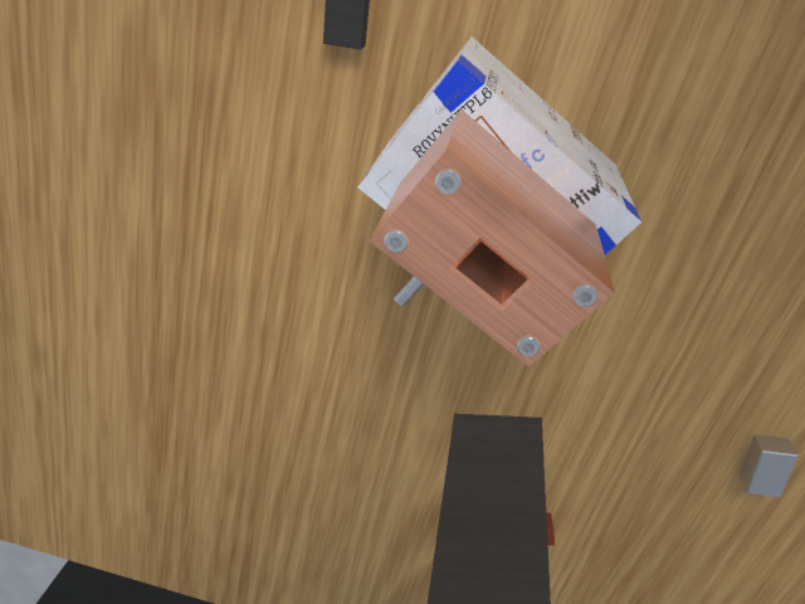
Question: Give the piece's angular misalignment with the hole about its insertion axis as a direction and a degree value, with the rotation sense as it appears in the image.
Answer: anticlockwise 42 deg
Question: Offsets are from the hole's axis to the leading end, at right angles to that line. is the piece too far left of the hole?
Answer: no
